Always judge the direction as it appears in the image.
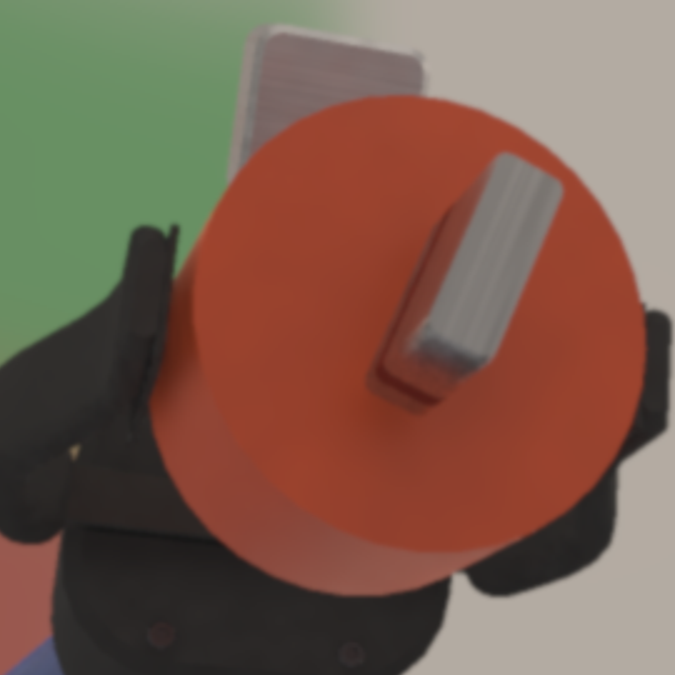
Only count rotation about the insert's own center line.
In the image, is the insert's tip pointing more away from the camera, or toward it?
toward
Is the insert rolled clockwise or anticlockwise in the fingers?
clockwise
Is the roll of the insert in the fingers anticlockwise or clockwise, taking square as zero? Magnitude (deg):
18° clockwise
